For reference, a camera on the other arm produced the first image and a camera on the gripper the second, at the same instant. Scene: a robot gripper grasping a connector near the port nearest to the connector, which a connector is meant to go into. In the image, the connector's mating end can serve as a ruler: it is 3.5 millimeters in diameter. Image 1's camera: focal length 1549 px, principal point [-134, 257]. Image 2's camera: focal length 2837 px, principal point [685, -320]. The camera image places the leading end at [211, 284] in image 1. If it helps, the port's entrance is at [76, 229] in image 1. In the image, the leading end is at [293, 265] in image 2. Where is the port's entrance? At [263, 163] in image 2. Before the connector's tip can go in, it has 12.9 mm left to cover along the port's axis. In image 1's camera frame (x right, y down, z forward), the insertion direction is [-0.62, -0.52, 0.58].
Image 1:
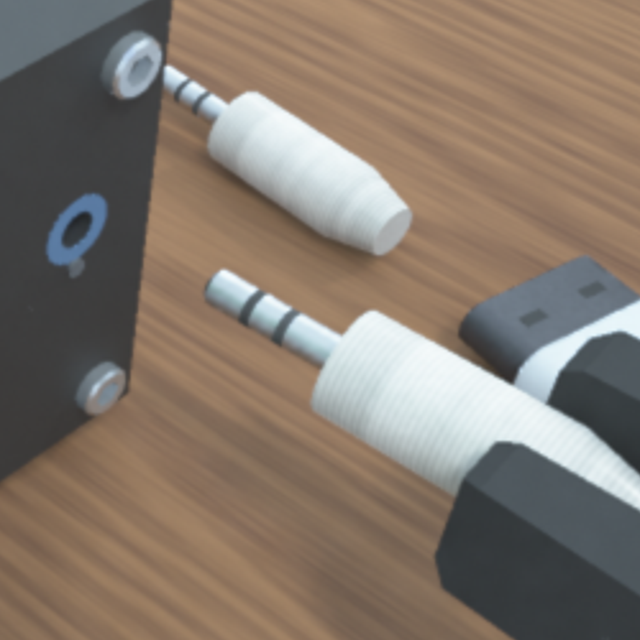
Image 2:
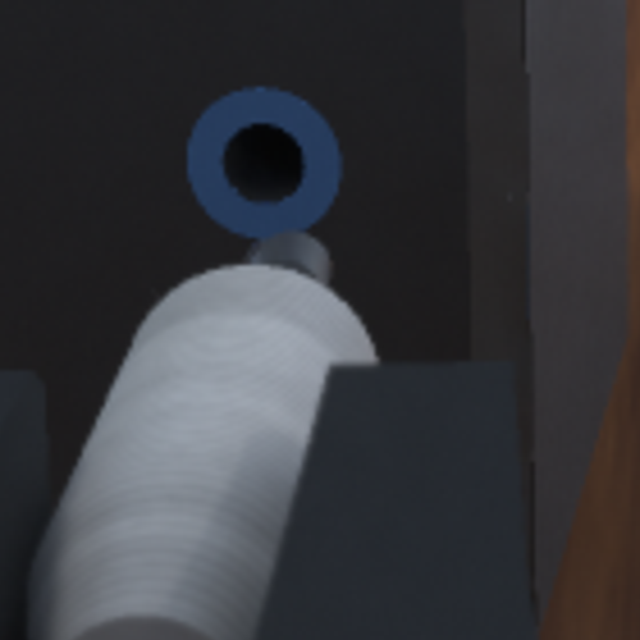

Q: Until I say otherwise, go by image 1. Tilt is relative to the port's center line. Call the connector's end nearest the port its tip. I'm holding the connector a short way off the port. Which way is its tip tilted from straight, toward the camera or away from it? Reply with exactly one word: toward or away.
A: toward
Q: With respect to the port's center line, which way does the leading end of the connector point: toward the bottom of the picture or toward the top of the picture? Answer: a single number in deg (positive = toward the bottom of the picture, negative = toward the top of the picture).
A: 5
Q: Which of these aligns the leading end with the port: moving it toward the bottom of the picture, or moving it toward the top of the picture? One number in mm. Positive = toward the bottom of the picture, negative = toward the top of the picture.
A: 3.1
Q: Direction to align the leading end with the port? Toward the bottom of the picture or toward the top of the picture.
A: down
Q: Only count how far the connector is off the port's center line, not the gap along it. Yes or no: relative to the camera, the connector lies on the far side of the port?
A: Yes
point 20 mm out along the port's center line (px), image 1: [239, 346]
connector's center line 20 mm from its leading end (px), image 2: [232, 449]
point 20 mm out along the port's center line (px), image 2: [152, 308]
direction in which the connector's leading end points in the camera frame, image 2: [-0.02, -0.14, 0.99]
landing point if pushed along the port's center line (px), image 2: [352, 175]
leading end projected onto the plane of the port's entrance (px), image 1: [110, 213]
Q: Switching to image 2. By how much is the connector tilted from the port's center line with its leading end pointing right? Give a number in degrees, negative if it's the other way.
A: -6
